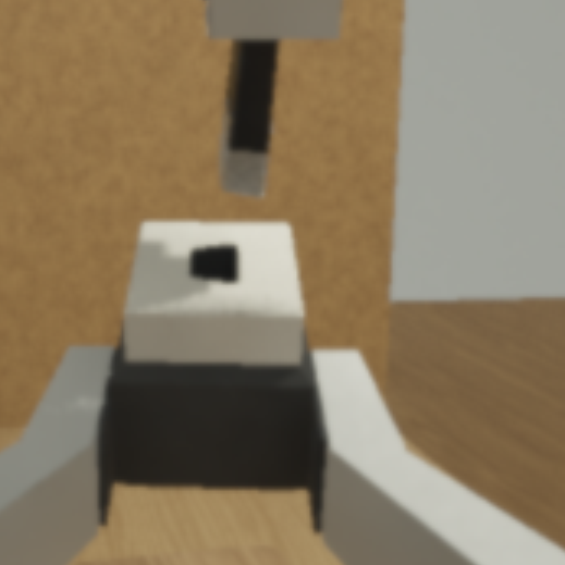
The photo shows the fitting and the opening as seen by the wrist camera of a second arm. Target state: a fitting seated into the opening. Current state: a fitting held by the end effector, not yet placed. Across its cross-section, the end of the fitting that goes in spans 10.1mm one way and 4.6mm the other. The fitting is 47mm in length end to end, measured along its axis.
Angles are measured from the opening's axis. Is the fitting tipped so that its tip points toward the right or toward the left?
Its tip points toward the left.
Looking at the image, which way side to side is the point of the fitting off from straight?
Left
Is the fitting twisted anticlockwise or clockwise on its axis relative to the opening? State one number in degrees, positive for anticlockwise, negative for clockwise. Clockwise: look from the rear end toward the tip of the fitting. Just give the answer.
3
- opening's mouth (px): (214, 262)
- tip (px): (239, 180)
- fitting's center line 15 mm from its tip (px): (254, 46)
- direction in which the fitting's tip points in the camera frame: [-0.06, 0.88, 0.47]
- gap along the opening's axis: 10.2 mm
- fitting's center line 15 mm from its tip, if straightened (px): (244, 45)
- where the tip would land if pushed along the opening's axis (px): (237, 263)
